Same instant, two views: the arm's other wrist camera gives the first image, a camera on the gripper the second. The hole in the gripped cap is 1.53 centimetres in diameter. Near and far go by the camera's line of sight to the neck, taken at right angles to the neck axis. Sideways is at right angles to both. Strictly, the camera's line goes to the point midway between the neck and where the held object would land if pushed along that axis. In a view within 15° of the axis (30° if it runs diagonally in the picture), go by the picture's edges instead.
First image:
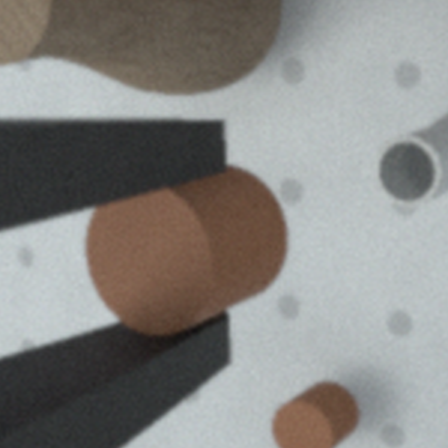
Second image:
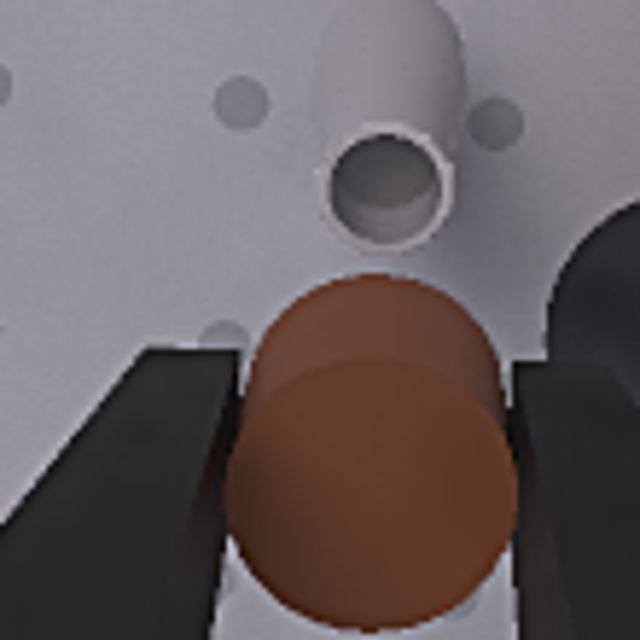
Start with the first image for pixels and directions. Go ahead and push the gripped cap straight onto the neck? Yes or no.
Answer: No. Shift the gripped cap 1 mm closer to the camera. Then guide it straight on.

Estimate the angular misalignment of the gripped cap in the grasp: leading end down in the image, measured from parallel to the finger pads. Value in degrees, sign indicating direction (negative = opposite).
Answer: 0
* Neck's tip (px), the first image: [406, 171]
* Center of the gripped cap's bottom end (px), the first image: [227, 232]
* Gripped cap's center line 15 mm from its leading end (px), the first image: [162, 253]
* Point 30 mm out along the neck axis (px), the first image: [341, 195]
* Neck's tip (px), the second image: [385, 189]
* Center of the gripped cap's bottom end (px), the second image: [375, 397]
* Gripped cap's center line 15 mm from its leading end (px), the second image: [372, 476]
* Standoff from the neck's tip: 63 mm
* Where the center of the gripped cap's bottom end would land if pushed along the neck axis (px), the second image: [385, 176]
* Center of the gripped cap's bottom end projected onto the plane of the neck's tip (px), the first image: [399, 171]
